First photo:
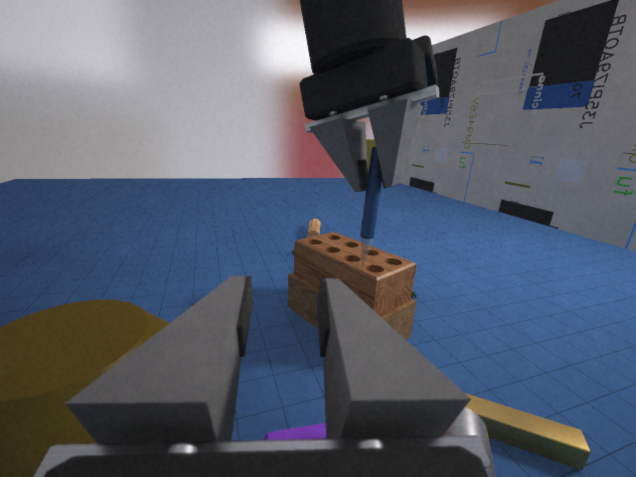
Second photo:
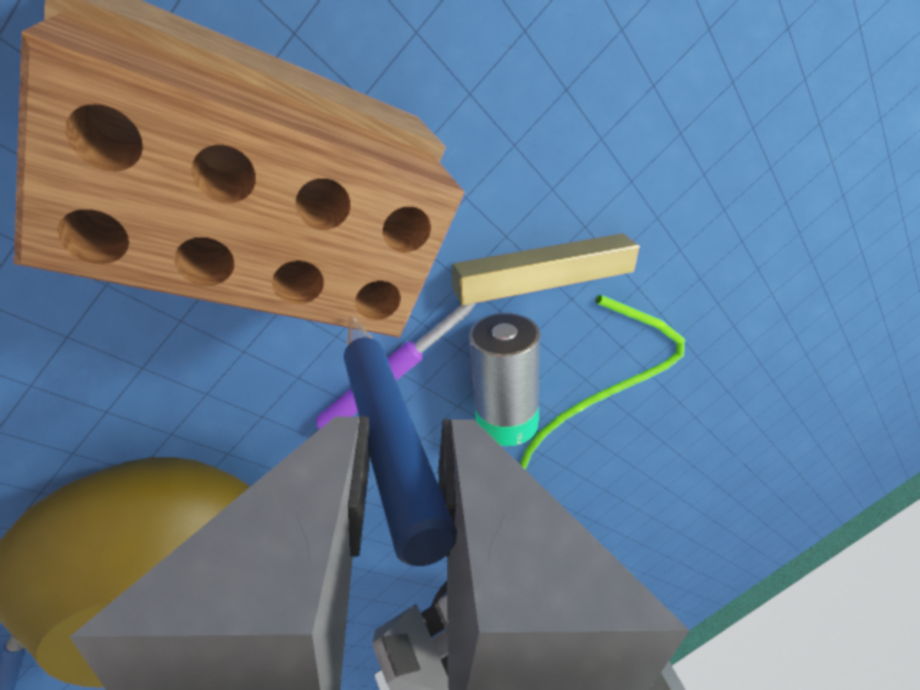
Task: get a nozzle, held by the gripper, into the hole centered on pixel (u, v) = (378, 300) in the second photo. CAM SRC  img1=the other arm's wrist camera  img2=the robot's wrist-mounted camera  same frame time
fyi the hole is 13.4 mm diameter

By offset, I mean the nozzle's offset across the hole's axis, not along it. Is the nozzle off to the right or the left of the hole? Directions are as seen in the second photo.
It's off to the left.

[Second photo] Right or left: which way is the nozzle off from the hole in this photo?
It's off to the left.

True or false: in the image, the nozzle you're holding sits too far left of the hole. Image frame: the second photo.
True

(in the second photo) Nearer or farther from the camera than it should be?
farther

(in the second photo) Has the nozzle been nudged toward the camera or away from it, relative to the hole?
Away from it

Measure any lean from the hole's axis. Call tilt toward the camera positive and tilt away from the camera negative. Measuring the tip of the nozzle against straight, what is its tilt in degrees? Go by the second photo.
-8.2°
